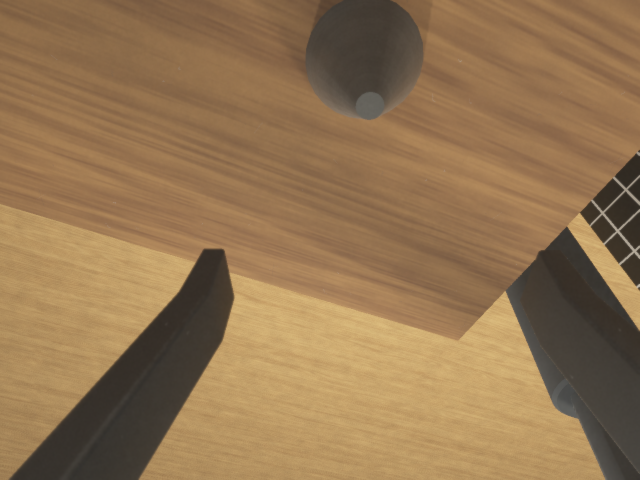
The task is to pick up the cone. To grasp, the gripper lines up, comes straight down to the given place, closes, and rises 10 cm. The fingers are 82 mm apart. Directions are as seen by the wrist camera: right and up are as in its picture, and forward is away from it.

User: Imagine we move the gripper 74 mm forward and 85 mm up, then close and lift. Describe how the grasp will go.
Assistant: It's held firmly, and lifts cleanly.

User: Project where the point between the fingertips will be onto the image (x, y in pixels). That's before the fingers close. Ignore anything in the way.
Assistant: (355, 73)

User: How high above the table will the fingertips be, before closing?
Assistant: 30 mm

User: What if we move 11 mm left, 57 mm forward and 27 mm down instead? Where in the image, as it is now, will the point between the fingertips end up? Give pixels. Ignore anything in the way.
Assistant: (331, 329)

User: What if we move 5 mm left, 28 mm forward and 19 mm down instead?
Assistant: (349, 324)

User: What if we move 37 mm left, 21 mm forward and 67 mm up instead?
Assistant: (253, 65)

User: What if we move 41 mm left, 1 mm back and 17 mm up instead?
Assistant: (225, 215)

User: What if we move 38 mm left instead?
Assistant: (239, 276)

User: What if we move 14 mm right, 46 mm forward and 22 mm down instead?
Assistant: (397, 323)
